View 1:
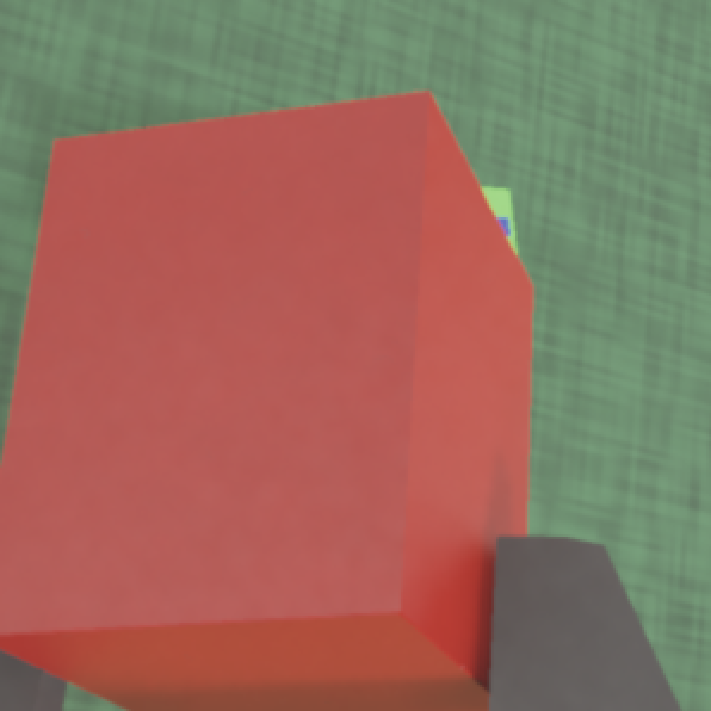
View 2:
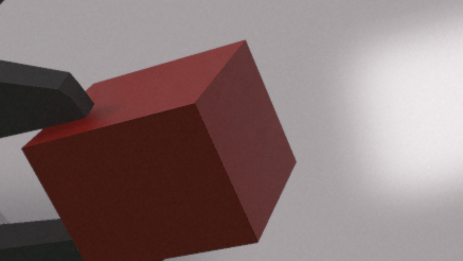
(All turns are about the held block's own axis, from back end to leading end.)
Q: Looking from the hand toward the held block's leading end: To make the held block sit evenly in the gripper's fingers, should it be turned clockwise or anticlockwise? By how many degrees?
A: 14° clockwise
